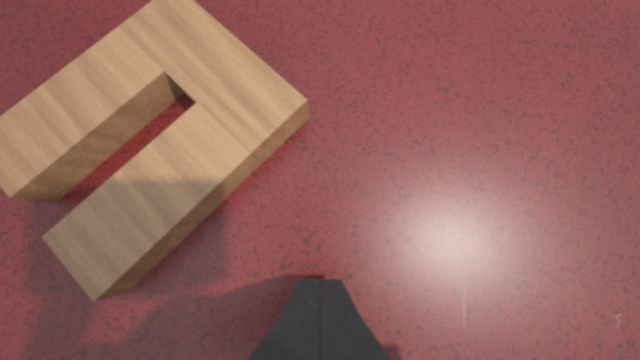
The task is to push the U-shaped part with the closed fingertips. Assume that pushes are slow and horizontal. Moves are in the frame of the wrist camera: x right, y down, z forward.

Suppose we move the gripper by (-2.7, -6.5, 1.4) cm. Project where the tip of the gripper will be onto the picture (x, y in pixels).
(248, 103)

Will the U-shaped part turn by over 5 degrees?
Yes

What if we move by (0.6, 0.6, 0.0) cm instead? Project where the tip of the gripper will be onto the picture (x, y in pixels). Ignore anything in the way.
(337, 305)

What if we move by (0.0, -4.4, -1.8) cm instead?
(320, 146)

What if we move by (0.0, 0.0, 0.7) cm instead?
(320, 280)
